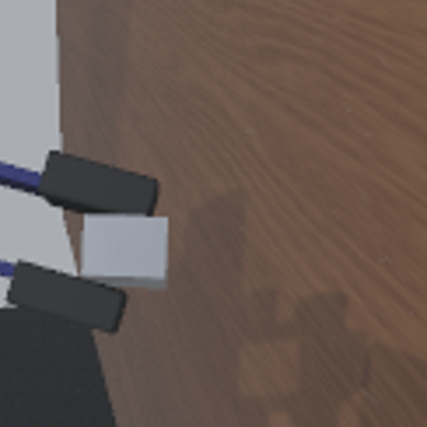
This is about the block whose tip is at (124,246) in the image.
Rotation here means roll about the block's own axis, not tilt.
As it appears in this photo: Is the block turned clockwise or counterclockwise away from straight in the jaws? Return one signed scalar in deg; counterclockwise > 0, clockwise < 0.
14
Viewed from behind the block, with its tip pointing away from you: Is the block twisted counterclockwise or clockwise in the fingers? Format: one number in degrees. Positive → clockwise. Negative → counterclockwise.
14
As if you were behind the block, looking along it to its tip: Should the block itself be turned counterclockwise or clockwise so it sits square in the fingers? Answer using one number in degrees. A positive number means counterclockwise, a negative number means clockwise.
14
